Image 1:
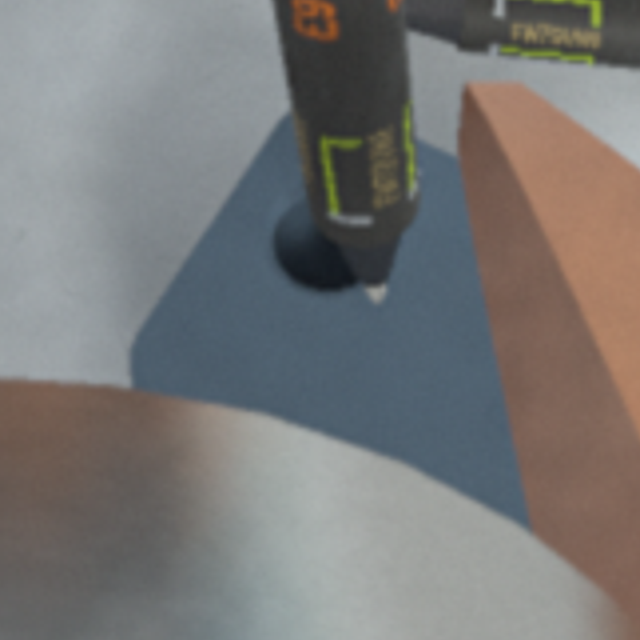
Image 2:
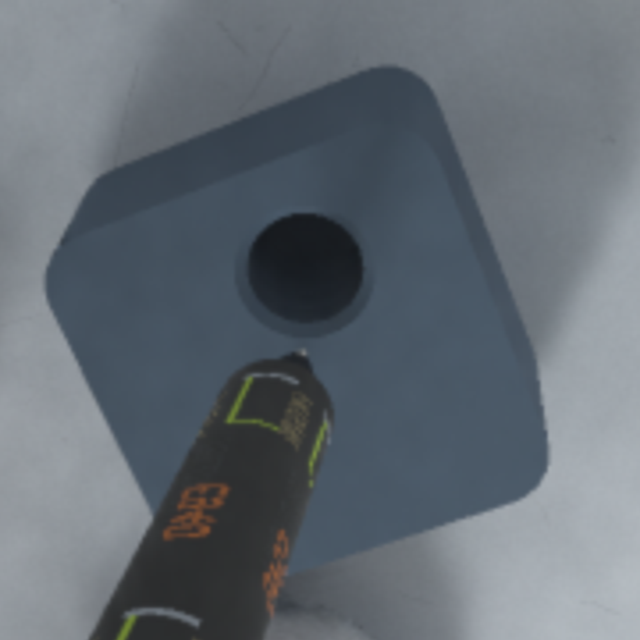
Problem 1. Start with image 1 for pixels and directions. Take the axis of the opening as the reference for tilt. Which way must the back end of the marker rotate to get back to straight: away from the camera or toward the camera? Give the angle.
Toward the camera, 2°
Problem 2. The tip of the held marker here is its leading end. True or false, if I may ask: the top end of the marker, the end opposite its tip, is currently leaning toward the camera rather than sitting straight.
False
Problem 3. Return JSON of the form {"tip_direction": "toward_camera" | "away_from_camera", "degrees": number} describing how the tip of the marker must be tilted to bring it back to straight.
{"tip_direction": "away_from_camera", "degrees": 2}
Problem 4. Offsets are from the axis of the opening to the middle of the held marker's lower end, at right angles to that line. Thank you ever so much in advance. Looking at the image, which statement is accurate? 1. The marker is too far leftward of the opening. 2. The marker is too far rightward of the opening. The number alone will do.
2
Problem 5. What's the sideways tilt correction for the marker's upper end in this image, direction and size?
Right, 7°
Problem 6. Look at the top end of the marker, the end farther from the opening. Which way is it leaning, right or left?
Left
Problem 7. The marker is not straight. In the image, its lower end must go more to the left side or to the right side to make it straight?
left
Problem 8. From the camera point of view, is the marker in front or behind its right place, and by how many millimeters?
In front, 9 mm
